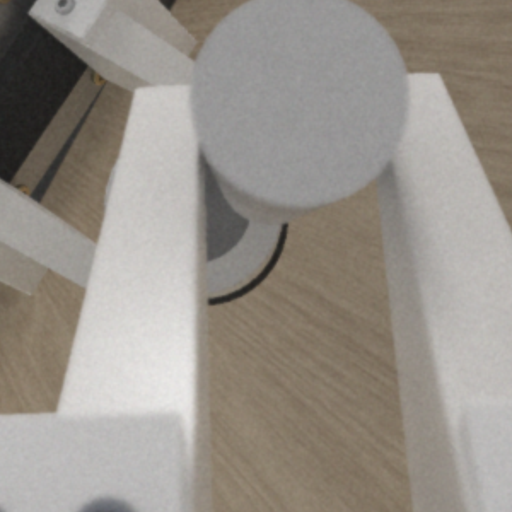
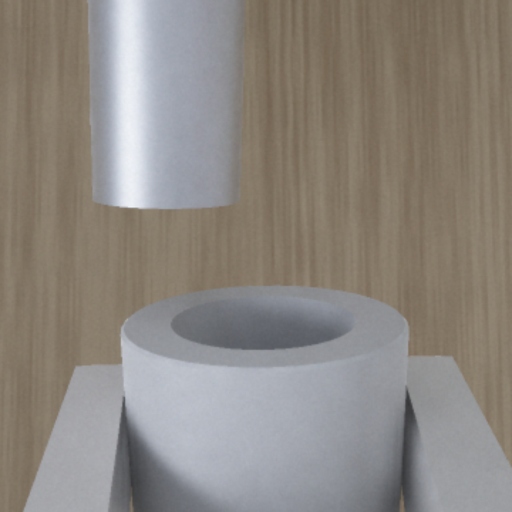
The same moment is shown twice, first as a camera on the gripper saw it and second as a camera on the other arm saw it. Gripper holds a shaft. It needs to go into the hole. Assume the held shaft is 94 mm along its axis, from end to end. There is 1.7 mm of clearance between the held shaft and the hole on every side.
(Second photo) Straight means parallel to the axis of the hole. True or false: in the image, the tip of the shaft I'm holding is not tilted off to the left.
False

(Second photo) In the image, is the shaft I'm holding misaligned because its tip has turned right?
No

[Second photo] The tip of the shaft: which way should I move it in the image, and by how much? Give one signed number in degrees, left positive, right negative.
-3°

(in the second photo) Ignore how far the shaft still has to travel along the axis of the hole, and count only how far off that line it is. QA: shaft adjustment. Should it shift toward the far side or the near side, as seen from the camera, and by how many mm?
Near side, 9.4 mm

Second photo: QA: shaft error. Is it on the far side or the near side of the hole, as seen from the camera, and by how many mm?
Far side, 9.4 mm

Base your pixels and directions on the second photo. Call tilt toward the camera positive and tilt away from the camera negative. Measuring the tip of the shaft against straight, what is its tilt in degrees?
+3°

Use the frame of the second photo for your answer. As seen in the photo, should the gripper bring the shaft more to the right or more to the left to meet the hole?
It should bring it more to the right.

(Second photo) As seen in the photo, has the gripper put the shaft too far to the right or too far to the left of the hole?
It has put it too far to the left.
